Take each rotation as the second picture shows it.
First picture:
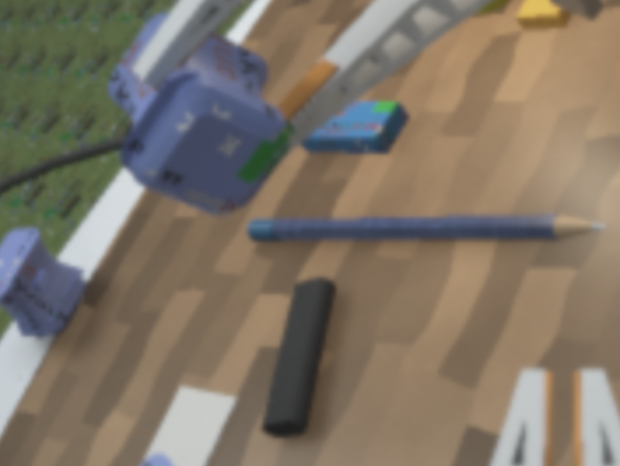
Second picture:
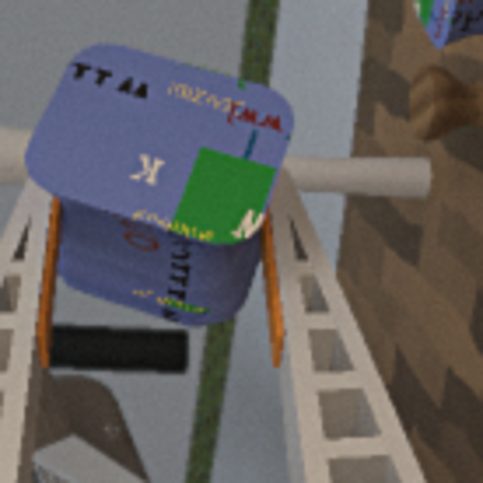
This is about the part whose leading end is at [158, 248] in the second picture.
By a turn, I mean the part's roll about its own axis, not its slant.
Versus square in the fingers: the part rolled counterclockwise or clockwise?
Clockwise
